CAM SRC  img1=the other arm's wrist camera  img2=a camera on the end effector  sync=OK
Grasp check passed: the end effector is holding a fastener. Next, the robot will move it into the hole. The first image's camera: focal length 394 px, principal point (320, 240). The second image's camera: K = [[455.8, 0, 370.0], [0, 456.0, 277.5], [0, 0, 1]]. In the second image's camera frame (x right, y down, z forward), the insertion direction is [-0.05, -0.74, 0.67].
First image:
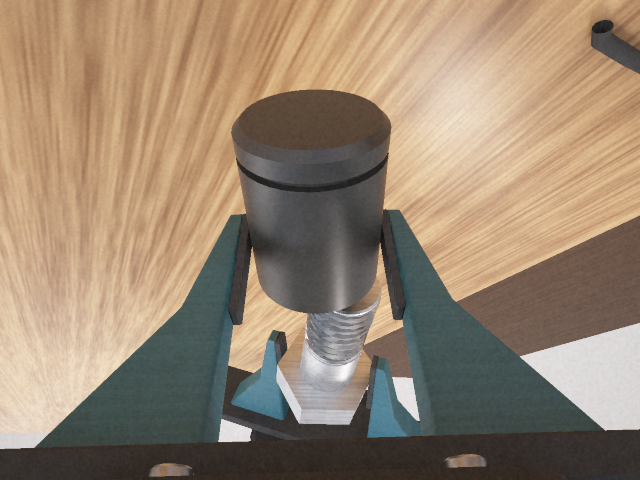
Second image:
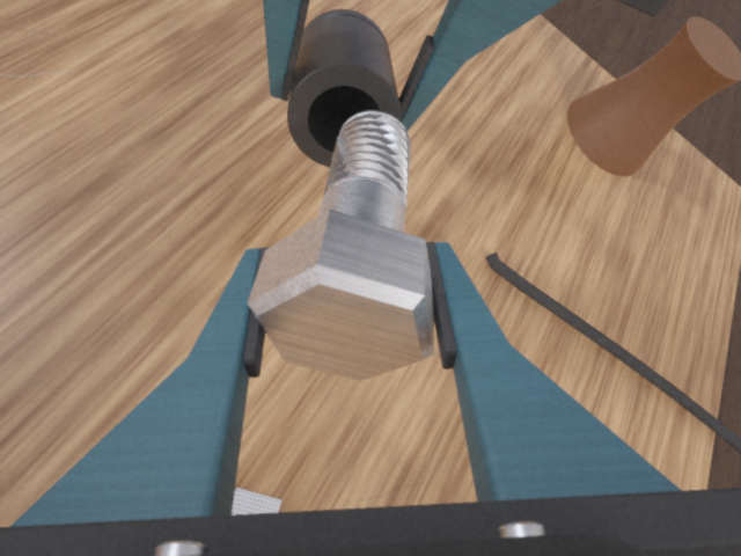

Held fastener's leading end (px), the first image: (347, 284)
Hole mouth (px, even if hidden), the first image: (317, 267)
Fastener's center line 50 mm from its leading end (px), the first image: (326, 368)
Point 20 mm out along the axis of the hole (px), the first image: (319, 315)
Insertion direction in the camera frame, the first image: [-0.02, -0.76, -0.65]
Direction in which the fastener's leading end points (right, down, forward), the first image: [0.10, -0.70, -0.71]
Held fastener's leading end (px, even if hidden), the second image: (374, 142)
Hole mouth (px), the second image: (344, 122)
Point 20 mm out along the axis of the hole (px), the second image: (345, 163)
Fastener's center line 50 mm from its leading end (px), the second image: (351, 284)
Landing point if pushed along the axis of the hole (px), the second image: (373, 129)
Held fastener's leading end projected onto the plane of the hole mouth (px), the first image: (348, 267)

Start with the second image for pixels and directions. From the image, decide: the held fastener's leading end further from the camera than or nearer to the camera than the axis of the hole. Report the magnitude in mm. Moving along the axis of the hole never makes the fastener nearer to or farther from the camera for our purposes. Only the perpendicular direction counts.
Further, 2.8 mm

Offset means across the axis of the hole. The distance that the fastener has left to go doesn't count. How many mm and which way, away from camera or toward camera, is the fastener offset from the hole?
2.8 mm away from the camera.

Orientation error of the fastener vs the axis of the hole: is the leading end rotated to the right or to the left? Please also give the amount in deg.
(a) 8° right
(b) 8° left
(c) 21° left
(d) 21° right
a

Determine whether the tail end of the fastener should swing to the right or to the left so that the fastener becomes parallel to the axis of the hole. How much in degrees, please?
Right, 8°

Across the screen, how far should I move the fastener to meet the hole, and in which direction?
7.7 mm to the left

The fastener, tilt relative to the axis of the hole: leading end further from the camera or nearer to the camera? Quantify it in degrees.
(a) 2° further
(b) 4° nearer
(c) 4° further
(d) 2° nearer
d

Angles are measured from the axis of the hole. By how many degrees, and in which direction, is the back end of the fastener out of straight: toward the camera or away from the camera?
2°, away from the camera

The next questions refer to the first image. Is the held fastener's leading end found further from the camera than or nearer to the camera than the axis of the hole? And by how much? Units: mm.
Further, 0.2 mm

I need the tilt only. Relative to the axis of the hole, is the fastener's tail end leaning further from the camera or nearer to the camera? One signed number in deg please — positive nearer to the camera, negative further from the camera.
-4

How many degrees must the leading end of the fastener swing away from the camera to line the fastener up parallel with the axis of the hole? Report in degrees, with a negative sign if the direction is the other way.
4
